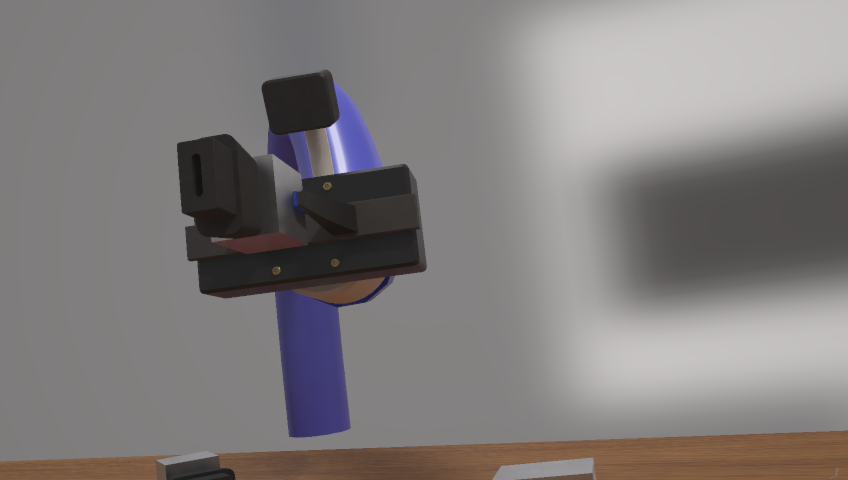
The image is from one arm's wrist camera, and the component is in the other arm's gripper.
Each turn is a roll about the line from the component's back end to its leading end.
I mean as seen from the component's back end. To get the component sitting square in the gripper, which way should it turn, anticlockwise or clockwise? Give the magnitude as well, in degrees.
0°
